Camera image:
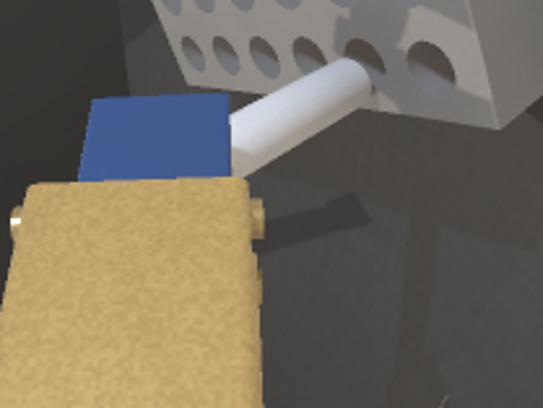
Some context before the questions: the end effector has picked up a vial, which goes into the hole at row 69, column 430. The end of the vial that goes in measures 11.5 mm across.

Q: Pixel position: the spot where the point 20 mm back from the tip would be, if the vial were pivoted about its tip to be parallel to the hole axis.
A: (285, 123)

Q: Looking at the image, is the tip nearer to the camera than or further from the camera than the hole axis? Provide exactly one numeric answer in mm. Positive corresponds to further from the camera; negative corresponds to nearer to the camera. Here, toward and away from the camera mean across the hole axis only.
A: 20.9

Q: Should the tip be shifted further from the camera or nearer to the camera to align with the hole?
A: nearer

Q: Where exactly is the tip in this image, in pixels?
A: (351, 81)

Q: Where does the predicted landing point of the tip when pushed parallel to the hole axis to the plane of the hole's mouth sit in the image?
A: (362, 75)

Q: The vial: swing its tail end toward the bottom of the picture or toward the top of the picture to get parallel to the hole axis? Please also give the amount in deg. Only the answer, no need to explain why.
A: down, 2°

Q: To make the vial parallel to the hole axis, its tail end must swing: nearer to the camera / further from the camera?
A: further

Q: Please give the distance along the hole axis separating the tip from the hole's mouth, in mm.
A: 3.3 mm

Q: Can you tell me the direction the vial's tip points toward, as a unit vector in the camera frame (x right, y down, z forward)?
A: [0.70, -0.44, 0.57]

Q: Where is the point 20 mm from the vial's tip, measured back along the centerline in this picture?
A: (294, 113)

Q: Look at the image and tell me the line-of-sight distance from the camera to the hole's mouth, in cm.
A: 14.3 cm
